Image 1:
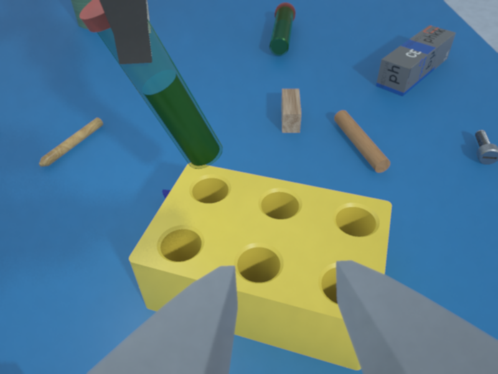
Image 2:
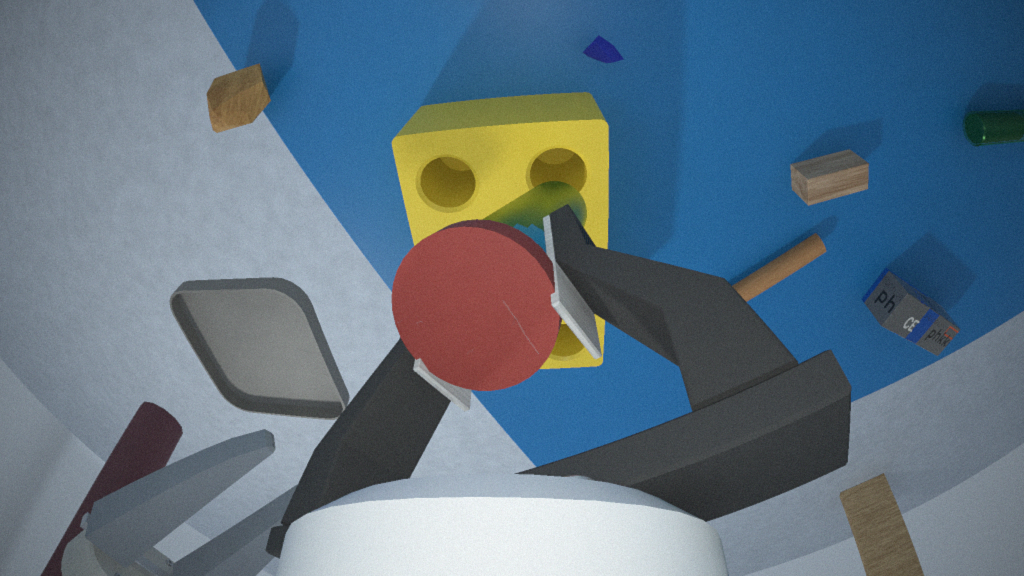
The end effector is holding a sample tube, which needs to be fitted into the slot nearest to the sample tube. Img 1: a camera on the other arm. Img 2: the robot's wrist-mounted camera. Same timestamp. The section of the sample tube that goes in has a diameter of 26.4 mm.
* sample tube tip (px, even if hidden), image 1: (205, 155)
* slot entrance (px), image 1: (210, 188)
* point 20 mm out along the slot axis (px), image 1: (207, 168)
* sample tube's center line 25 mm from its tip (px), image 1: (188, 129)
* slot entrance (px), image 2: (558, 176)
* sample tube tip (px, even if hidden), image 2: (555, 212)
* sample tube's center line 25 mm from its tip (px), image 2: (546, 223)
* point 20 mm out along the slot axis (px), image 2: (561, 194)
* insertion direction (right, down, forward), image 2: [0.04, -0.60, 0.80]
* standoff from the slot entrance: 34.8 mm
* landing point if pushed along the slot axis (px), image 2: (552, 179)
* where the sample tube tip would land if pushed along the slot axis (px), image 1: (210, 191)
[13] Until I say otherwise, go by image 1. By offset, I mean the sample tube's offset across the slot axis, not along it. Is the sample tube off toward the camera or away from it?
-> toward
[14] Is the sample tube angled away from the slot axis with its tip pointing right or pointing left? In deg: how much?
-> 21° right
